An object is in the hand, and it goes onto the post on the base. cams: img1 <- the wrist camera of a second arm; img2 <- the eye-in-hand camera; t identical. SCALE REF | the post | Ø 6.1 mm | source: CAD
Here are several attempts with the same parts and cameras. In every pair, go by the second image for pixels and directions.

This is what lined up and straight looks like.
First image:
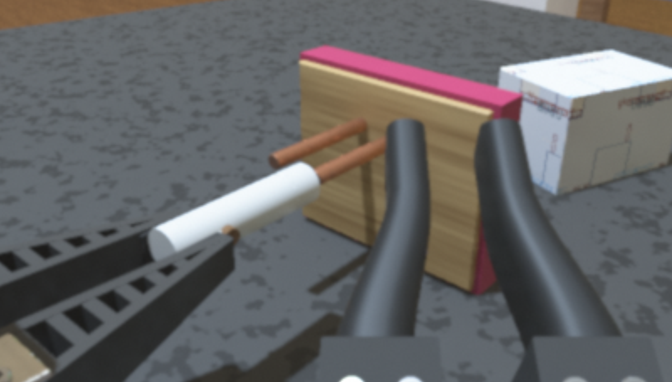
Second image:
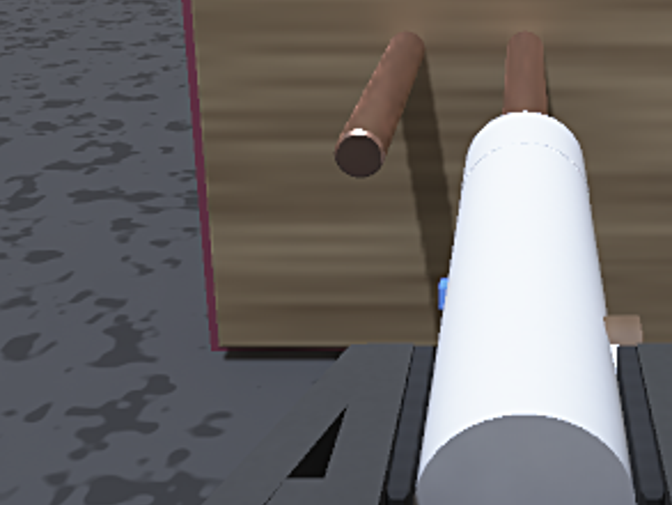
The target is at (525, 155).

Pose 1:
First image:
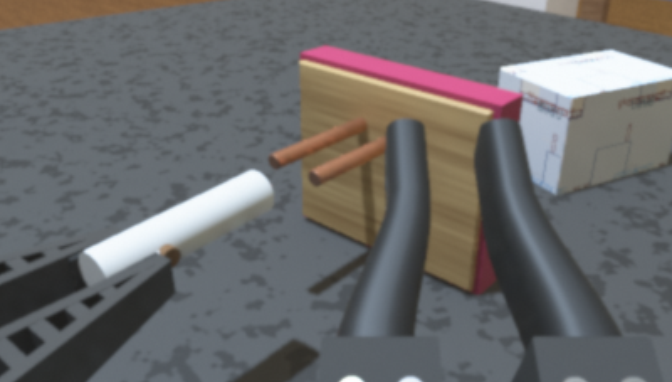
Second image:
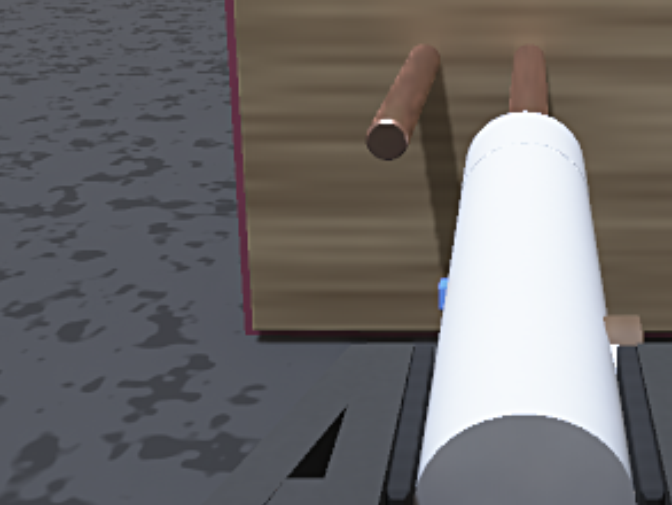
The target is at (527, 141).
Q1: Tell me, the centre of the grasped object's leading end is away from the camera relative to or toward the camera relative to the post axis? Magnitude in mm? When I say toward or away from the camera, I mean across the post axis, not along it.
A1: toward, 4.7 mm

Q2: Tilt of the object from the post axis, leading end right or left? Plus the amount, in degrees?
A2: 0°

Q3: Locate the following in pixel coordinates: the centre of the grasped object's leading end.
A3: (525, 167)

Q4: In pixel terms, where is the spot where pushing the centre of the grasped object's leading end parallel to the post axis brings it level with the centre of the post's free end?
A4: (526, 108)

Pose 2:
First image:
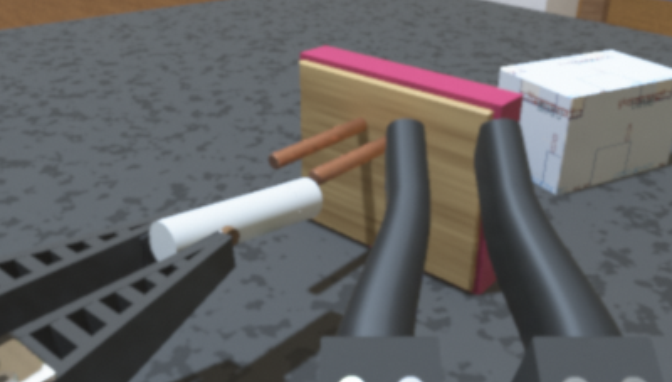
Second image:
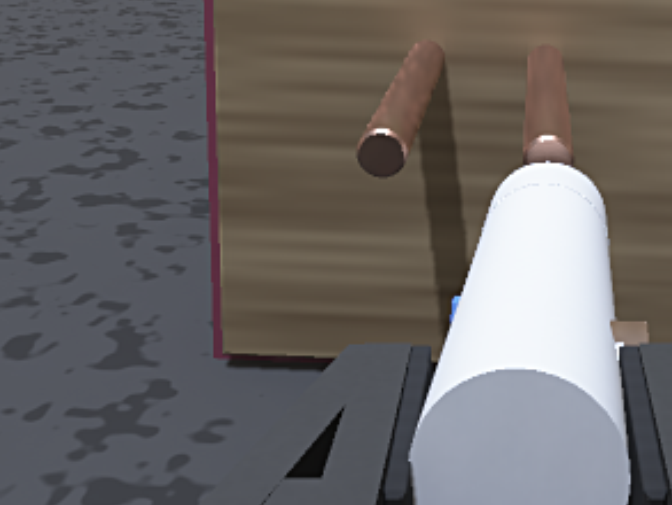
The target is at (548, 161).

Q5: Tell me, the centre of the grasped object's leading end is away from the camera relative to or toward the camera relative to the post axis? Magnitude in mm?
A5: away, 6.2 mm

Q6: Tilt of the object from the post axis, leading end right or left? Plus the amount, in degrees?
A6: right, 2°

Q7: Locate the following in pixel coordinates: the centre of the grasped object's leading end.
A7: (547, 219)

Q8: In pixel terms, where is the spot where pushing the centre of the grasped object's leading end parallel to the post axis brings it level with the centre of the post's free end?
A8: (547, 210)

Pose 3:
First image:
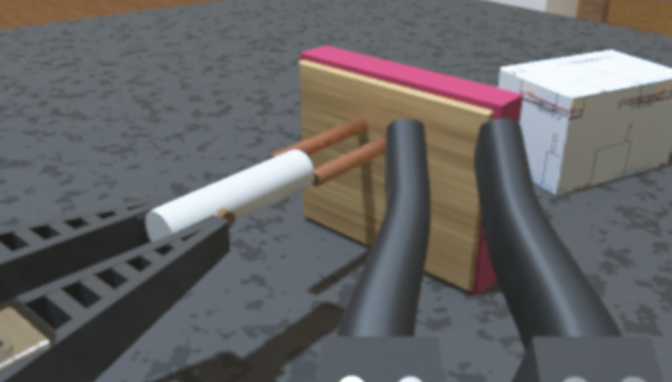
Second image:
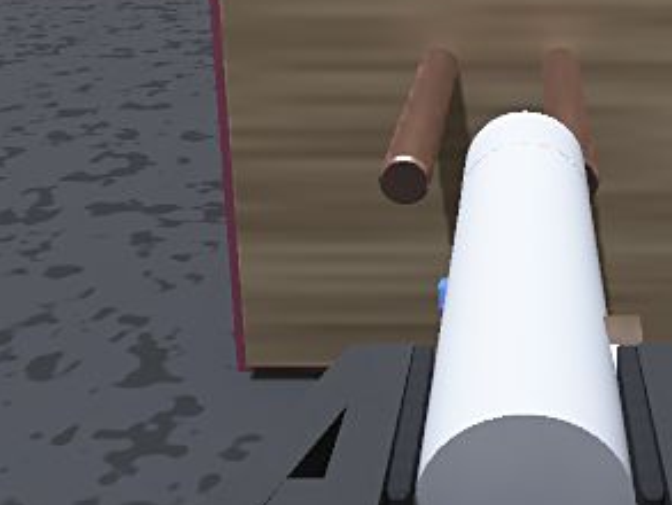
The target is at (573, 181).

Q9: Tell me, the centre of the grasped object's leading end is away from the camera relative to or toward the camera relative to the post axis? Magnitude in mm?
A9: toward, 2.4 mm

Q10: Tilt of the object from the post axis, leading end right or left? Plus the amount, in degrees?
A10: 0°

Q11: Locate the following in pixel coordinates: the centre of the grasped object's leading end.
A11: (525, 167)

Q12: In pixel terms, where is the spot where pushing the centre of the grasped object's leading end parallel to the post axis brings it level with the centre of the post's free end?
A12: (525, 165)

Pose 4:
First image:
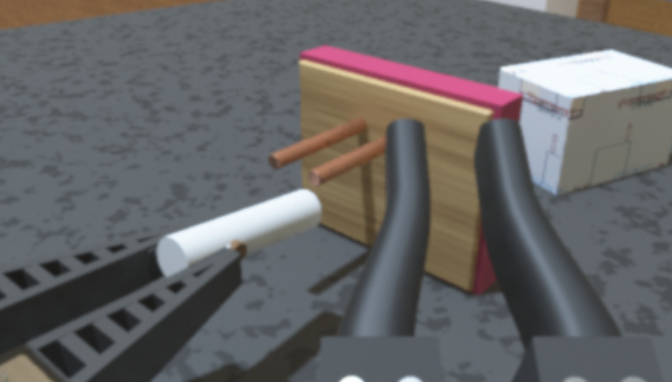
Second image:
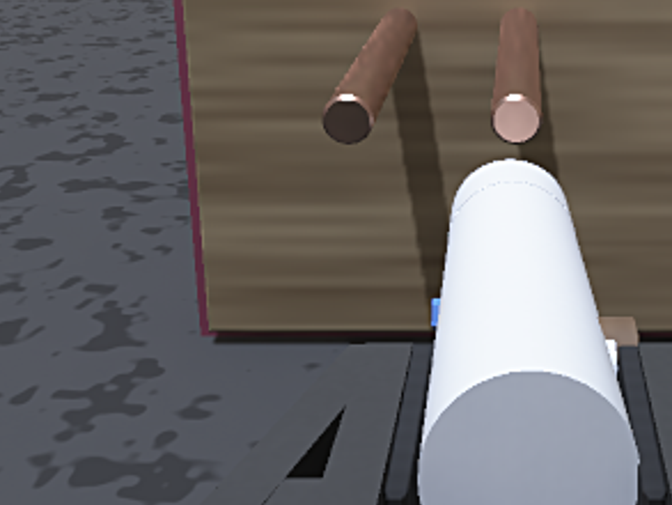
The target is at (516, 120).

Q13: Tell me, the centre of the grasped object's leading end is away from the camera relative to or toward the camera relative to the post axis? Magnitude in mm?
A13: away, 10.8 mm

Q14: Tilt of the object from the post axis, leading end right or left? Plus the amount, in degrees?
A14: left, 2°

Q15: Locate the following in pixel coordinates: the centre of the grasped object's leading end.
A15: (510, 216)

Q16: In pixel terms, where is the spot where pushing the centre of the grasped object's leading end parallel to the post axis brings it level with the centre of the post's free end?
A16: (510, 207)
